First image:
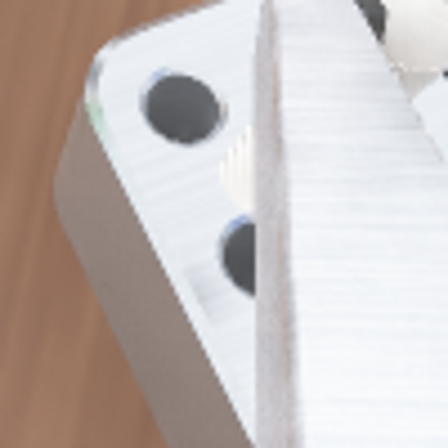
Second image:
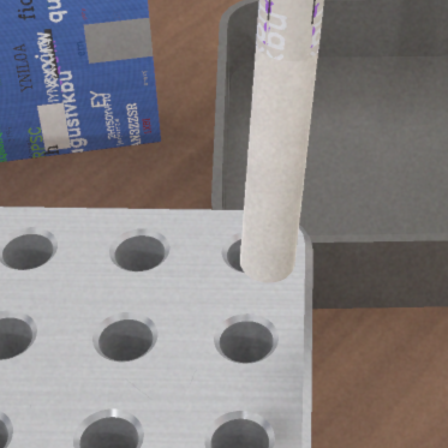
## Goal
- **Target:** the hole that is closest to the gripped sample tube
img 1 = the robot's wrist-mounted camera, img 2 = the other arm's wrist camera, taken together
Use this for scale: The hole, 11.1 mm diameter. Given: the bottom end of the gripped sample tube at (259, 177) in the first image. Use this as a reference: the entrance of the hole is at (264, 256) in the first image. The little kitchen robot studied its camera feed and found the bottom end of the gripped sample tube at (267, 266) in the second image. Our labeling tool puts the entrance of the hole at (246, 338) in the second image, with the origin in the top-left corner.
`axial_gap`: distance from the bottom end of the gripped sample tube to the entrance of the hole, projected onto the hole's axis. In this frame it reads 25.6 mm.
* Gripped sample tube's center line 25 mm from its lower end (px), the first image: (304, 132)
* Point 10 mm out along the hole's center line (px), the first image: (280, 233)
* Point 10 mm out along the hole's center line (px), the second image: (245, 305)
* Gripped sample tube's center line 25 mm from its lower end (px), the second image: (277, 156)
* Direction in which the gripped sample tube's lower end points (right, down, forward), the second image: [-0.09, 0.82, 0.56]
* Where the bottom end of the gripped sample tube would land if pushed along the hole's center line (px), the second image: (268, 354)
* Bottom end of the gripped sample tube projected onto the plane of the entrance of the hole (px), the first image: (220, 241)
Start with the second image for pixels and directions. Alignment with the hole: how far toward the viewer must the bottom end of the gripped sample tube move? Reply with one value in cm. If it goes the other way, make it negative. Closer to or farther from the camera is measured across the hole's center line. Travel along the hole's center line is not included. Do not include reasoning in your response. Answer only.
-0.4
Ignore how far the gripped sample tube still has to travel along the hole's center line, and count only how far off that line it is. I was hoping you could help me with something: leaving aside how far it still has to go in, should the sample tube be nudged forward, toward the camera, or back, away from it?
back
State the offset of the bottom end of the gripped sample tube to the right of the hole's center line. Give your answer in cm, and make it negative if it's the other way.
0.4
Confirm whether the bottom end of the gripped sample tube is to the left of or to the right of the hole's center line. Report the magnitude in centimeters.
Right, 0.4 cm
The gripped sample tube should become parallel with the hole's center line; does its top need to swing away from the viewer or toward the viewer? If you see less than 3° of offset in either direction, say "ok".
Toward
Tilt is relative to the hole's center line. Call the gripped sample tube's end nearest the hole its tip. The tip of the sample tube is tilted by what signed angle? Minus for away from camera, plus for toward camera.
+7.1°
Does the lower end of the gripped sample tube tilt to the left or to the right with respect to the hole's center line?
Left
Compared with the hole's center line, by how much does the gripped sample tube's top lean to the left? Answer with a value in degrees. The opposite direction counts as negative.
-5.0
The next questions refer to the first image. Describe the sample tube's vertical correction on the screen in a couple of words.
Move it down
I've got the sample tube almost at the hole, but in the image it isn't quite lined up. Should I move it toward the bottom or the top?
bottom
